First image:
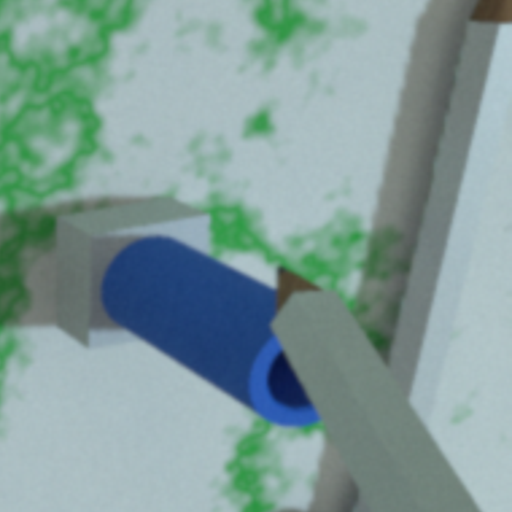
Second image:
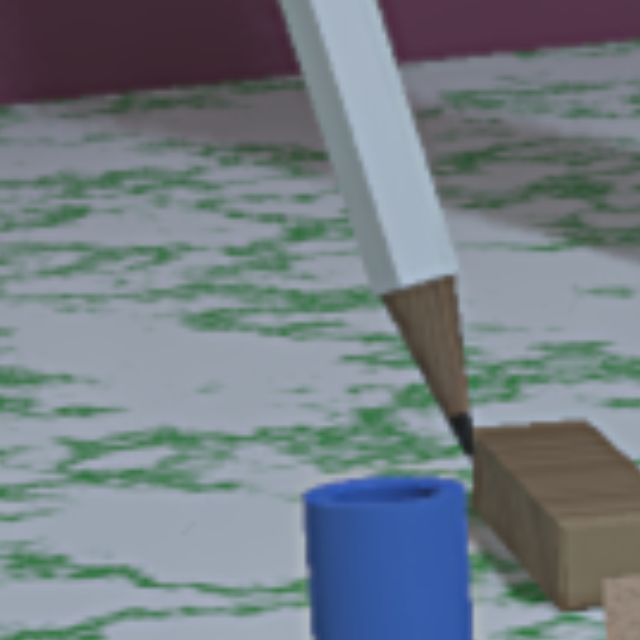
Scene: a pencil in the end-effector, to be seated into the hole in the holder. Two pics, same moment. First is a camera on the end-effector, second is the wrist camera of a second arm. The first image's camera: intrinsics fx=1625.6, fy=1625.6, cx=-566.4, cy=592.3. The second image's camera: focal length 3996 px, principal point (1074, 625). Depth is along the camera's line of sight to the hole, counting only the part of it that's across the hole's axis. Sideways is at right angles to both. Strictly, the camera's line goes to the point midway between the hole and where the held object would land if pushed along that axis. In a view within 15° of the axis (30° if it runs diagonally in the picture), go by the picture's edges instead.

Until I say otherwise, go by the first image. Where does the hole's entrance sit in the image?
(306, 373)

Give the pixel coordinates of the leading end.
(279, 268)

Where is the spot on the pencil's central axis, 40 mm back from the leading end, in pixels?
(380, 437)

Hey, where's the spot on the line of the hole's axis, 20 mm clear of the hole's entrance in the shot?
(419, 437)

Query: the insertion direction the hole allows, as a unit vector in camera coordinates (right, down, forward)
[-0.06, -0.43, 0.90]

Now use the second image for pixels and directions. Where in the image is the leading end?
(471, 457)

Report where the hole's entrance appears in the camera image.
(383, 491)

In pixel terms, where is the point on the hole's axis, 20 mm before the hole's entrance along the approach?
(367, 235)

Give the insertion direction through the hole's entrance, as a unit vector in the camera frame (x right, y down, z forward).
[0.02, 0.97, 0.24]

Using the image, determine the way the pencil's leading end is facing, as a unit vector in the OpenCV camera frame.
[0.29, 0.95, 0.09]

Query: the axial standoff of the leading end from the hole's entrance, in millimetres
0.3 mm

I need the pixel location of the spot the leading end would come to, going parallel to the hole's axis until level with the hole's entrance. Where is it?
(471, 460)

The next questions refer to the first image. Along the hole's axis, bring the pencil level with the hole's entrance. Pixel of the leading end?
(278, 268)

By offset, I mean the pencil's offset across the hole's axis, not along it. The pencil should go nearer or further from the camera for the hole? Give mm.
Further, 10.2 mm.

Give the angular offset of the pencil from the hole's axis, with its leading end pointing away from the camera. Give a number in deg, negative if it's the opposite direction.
12

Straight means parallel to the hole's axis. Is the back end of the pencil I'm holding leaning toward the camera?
Yes.

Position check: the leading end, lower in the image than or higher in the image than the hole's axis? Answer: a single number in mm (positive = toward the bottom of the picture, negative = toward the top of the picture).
-7.9

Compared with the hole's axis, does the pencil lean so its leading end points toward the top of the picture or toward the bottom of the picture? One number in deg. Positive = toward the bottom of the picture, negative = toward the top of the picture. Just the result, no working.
-13

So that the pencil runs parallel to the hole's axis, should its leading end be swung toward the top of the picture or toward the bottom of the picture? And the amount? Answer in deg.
down, 13 degrees

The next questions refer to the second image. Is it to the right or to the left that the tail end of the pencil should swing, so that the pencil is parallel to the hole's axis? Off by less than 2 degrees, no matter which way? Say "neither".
right

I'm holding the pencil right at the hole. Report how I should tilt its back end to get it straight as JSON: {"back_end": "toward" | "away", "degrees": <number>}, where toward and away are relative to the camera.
{"back_end": "toward", "degrees": 11}

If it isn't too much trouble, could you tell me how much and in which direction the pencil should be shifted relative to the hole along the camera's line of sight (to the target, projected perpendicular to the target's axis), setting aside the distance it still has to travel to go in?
10.8 mm toward the camera
